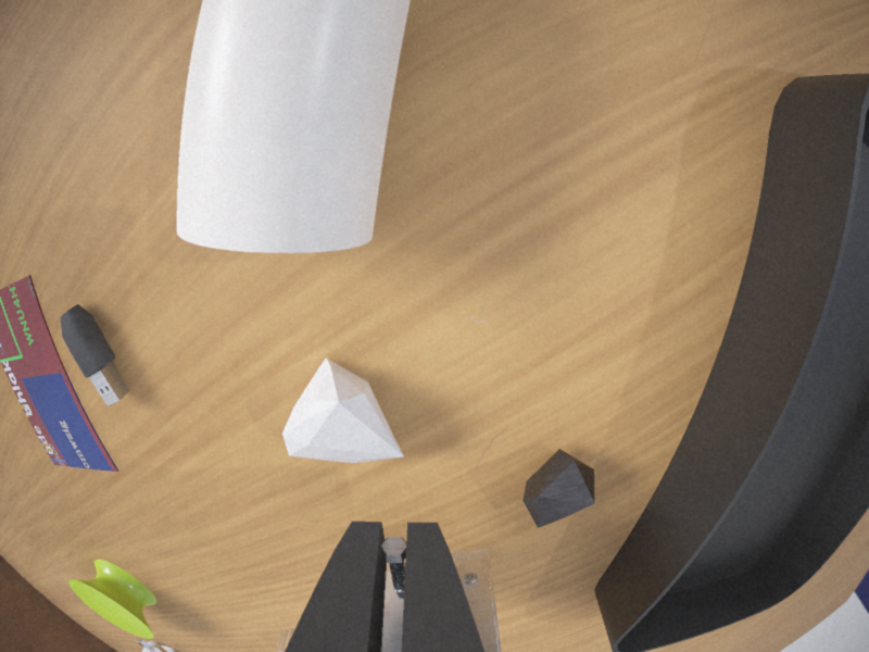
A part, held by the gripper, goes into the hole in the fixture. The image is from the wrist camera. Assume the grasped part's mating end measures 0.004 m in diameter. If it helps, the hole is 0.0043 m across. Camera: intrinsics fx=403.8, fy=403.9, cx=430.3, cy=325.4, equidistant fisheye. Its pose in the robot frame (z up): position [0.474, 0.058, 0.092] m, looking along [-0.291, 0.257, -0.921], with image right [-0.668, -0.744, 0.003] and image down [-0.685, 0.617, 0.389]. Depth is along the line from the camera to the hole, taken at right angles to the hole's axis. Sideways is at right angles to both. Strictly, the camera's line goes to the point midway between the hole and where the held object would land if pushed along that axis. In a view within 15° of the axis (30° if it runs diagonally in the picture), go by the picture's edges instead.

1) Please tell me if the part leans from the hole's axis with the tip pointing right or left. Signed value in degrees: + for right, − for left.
-7
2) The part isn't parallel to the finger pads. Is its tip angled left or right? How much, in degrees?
0°
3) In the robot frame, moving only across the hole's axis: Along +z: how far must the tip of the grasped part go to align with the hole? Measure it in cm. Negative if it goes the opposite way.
-0.11
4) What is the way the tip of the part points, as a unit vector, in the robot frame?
[-0.75, 0.66, -0.05]
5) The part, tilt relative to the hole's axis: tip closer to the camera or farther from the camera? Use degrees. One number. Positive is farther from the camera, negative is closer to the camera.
+6
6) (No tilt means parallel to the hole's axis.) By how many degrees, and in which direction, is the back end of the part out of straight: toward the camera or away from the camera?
6°, toward the camera
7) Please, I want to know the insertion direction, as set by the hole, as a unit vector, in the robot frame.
[-0.84, 0.54, 0.00]
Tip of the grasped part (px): (400, 586)
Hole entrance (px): (403, 592)
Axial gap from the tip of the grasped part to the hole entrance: 0.52 cm
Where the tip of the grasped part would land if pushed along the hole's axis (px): (404, 594)
